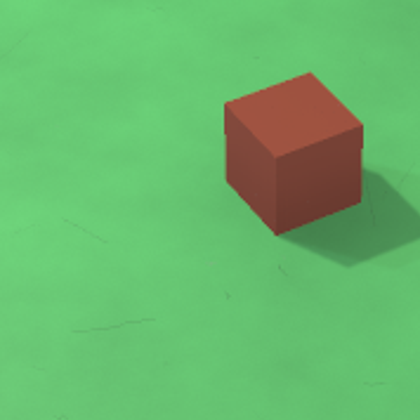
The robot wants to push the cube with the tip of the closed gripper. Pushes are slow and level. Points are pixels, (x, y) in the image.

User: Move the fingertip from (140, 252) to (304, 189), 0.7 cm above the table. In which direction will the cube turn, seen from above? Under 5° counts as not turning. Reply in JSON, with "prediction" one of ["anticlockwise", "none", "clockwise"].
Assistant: {"prediction": "anticlockwise"}
